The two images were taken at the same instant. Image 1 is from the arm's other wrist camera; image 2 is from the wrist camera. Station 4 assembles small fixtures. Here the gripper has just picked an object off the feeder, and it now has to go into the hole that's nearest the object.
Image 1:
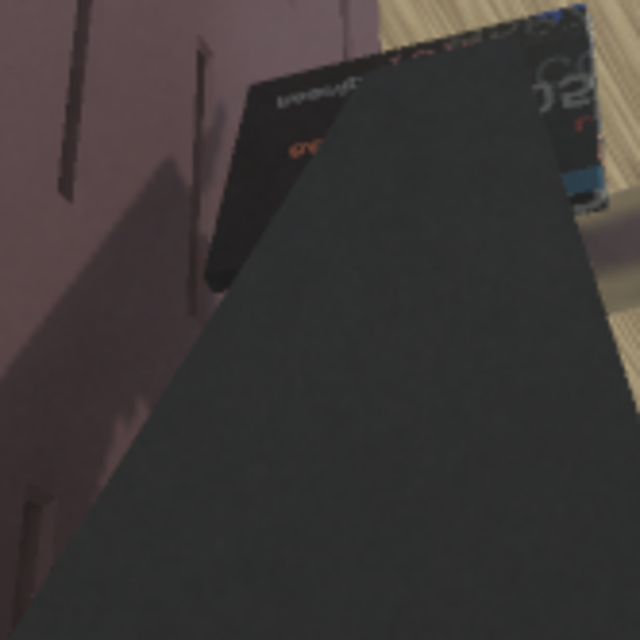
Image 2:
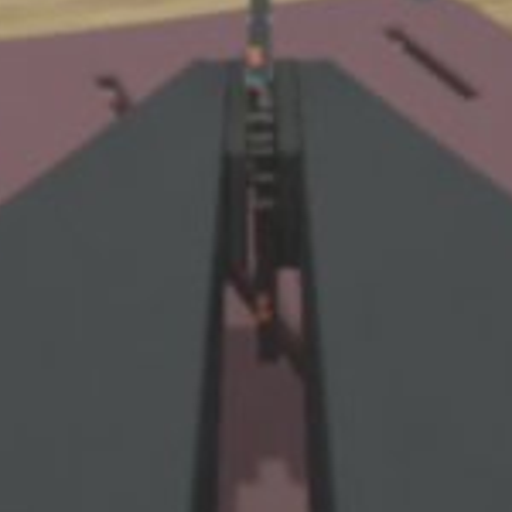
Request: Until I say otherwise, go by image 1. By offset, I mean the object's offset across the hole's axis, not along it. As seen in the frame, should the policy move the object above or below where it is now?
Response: Above

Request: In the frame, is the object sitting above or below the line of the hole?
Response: Below

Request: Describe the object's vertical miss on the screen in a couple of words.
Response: Too far down

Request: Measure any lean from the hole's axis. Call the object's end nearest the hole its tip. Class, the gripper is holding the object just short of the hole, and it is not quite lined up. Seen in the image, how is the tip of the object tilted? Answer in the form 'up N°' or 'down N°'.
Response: down 3°

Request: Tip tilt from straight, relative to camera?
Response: 2° away from the camera.

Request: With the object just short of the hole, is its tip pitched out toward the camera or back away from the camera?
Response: Back away from the camera

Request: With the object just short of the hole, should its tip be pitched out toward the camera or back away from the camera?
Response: Out toward the camera

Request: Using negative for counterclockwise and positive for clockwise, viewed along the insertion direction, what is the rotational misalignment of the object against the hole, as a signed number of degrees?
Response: +23°

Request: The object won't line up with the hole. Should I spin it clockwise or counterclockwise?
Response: Spin it 23° counterclockwise.
